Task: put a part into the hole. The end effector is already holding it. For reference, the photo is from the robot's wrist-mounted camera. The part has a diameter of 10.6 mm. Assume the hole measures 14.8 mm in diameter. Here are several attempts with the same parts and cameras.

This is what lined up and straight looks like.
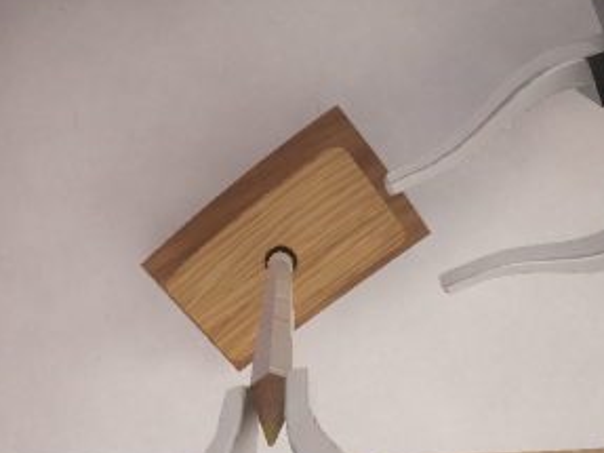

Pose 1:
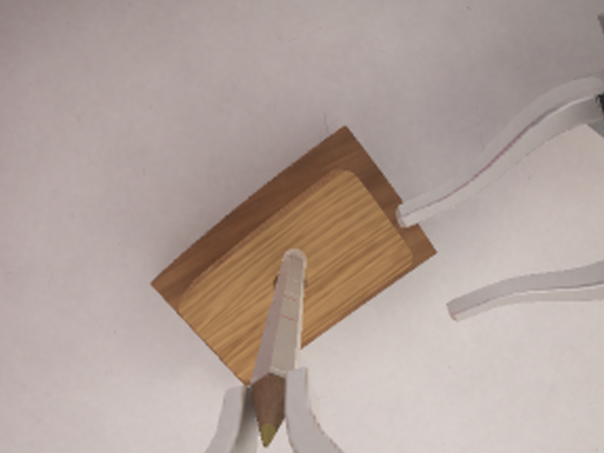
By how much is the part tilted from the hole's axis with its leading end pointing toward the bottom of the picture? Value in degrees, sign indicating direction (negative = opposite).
-1
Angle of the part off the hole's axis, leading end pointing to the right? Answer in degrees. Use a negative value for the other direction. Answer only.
3

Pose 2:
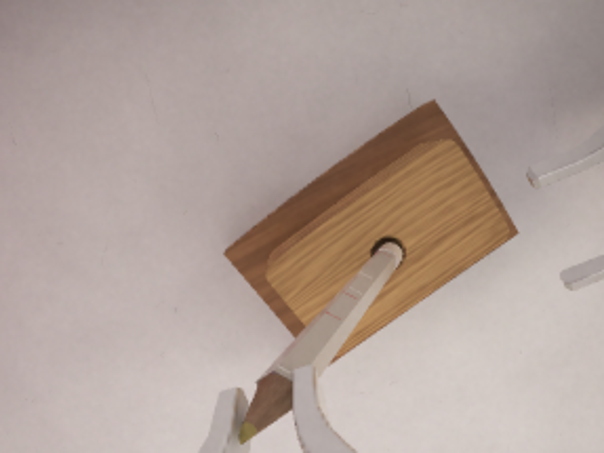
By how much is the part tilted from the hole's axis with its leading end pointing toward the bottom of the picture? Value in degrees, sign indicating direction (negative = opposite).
-4
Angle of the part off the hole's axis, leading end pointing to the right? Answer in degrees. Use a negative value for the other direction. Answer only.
21

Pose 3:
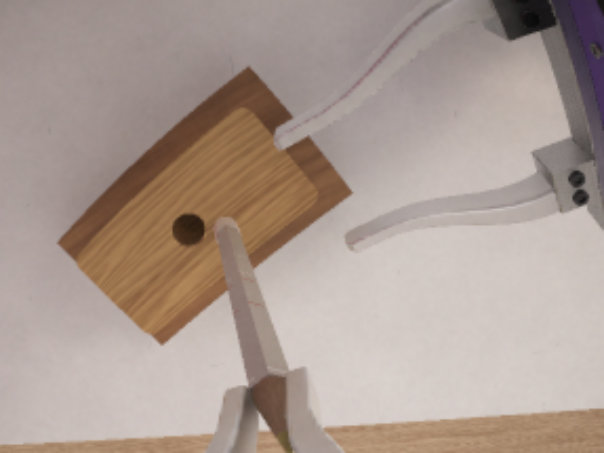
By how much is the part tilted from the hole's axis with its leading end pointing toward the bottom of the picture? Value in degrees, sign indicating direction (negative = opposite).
-5
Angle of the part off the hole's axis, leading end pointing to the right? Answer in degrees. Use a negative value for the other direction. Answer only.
-6

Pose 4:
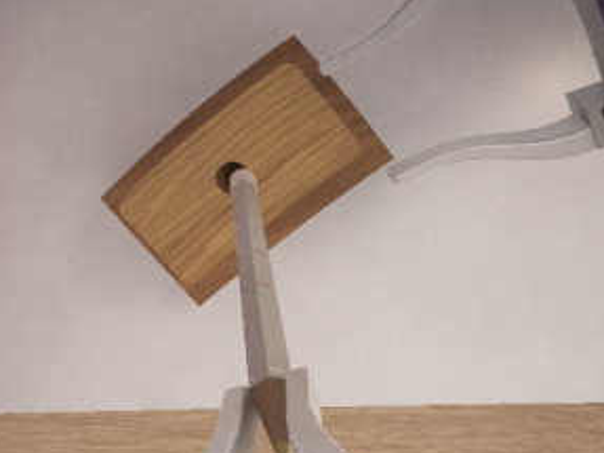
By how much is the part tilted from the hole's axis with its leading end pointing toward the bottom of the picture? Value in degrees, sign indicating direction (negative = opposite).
-17
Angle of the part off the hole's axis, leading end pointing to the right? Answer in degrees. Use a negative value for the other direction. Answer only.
-7

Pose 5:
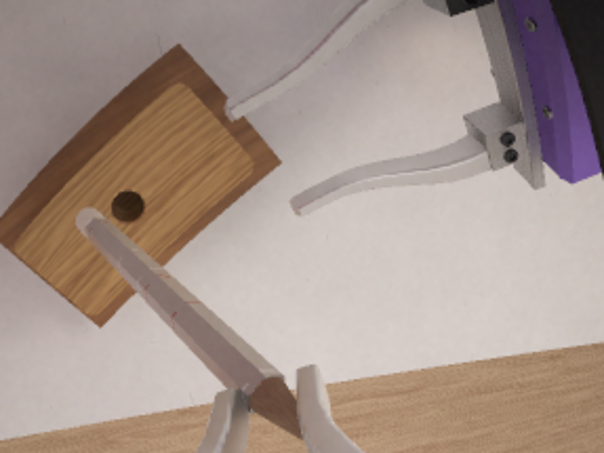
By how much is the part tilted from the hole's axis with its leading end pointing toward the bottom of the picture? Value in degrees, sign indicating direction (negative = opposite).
-8
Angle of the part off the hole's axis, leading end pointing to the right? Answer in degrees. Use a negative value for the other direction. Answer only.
-20

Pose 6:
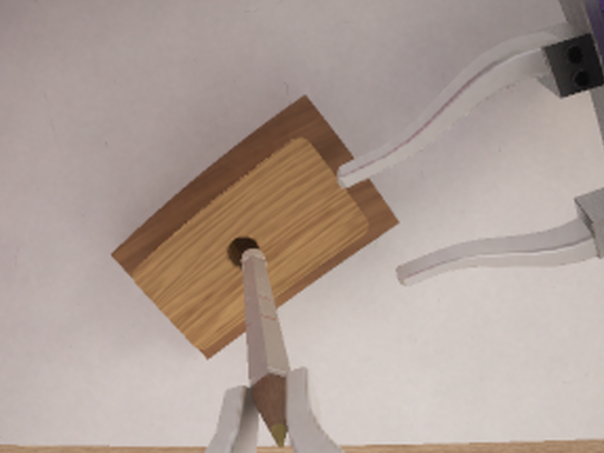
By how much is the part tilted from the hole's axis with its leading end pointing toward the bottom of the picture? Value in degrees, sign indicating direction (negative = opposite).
1
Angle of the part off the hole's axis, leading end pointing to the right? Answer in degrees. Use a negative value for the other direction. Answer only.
-5

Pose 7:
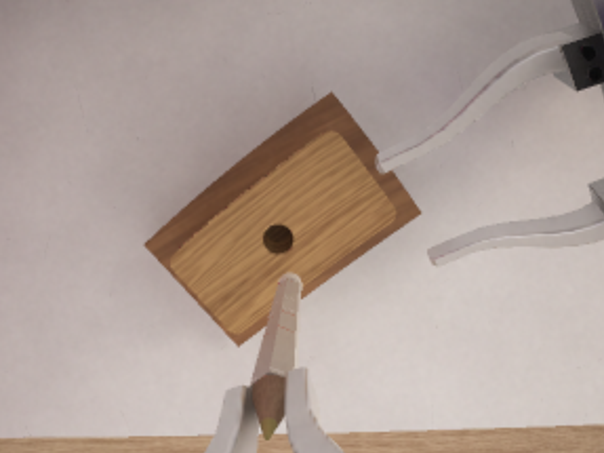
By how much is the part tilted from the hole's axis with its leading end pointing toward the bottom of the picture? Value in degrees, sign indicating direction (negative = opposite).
6
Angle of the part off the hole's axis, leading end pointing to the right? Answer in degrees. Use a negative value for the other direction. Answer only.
2
